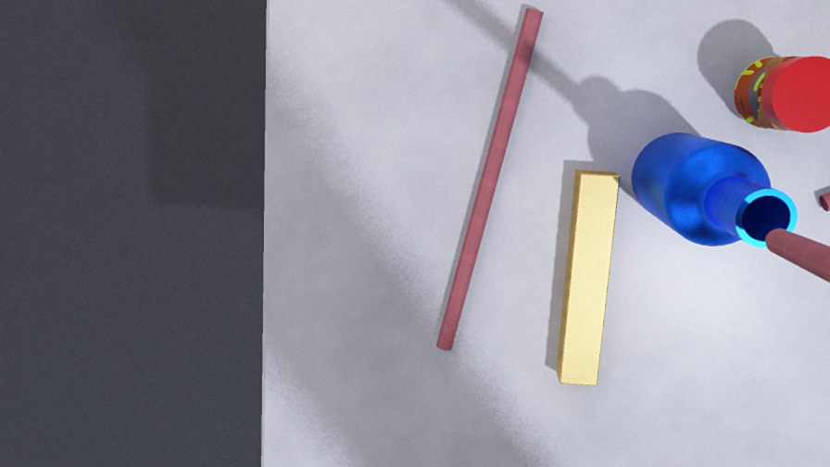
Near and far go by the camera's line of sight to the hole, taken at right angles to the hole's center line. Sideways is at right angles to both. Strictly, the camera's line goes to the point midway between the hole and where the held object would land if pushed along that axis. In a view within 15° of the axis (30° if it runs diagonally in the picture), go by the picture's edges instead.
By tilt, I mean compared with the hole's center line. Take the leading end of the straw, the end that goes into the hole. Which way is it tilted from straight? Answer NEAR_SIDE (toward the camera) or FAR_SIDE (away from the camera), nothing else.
FAR_SIDE

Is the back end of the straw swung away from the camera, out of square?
No

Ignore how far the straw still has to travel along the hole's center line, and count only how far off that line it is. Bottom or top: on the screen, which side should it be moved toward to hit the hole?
top

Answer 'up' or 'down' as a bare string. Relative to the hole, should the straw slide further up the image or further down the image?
up

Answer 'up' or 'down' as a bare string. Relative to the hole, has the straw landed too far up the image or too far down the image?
down
